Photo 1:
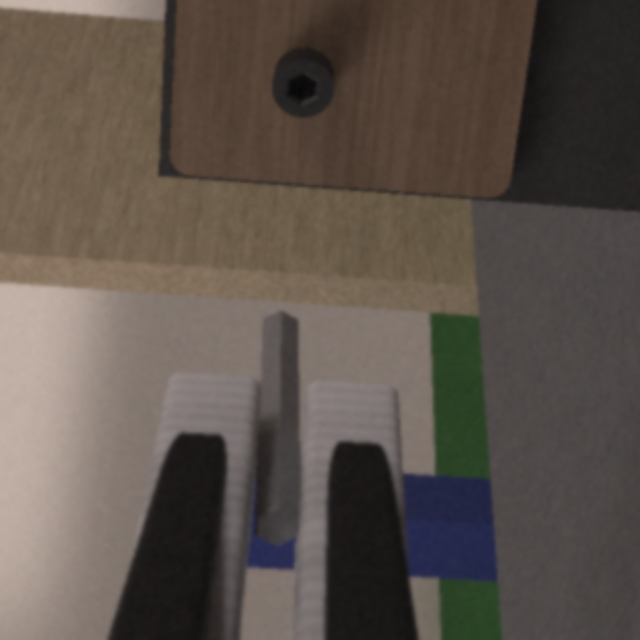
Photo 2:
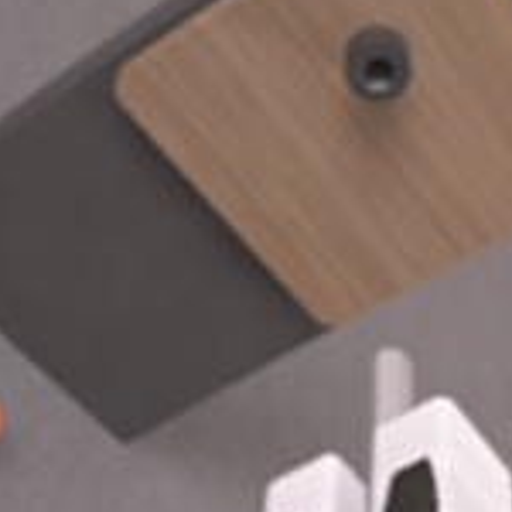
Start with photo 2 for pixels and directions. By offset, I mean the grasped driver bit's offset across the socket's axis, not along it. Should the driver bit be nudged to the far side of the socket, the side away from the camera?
Yes
